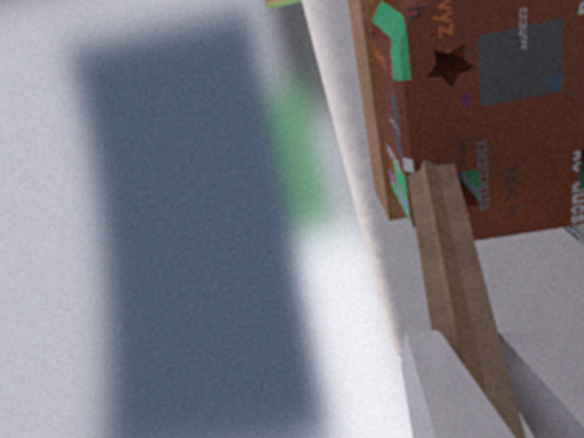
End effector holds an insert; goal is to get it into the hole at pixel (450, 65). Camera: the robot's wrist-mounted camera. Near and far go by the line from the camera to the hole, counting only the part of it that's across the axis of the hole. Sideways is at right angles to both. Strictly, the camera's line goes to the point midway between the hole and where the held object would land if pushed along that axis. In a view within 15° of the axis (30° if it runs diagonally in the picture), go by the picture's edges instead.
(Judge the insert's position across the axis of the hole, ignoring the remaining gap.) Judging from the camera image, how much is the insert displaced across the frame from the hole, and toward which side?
19.3 mm toward the left

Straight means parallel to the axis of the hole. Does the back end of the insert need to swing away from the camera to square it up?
No

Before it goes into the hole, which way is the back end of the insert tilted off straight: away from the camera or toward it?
The back end is tilted 5° away from the camera.

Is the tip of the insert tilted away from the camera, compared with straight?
No

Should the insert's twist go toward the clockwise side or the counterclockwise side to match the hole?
counterclockwise

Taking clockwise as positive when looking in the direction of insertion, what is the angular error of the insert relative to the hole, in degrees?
15°

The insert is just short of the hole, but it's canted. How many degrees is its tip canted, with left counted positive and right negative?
-18°

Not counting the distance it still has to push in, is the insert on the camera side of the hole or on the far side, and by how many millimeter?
On the far side, 13.7 mm.

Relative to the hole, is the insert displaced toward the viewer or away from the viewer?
Away from the viewer

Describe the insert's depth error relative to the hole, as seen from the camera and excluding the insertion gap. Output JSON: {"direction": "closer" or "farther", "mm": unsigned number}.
{"direction": "farther", "mm": 13.7}
